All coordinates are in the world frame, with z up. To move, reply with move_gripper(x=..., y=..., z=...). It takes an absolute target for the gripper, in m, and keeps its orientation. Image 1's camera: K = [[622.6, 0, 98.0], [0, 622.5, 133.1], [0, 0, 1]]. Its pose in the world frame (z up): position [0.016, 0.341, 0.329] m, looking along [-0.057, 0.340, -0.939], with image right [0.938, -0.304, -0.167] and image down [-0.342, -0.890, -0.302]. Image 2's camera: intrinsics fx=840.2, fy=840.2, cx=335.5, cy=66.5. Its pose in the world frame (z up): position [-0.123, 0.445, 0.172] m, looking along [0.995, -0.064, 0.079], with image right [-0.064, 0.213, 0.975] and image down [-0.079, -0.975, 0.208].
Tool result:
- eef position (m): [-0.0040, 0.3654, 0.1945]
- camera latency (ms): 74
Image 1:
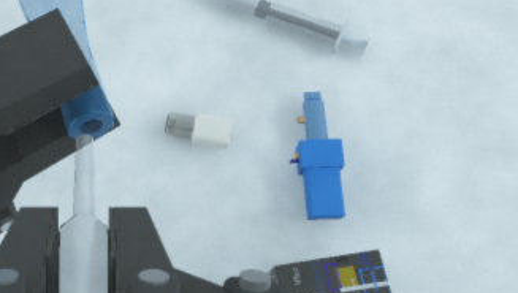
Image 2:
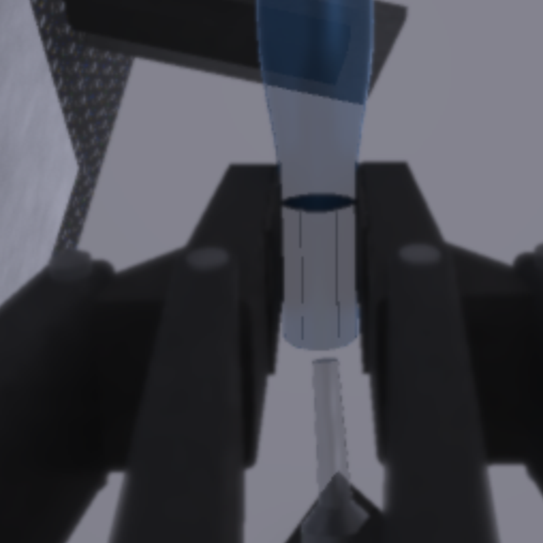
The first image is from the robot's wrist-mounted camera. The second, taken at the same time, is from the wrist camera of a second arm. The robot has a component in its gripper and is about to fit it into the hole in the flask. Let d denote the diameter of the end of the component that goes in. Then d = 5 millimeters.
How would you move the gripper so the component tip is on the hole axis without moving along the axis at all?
move_gripper(x=-0.0017, y=0.3653, z=0.1939)

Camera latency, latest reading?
74 ms
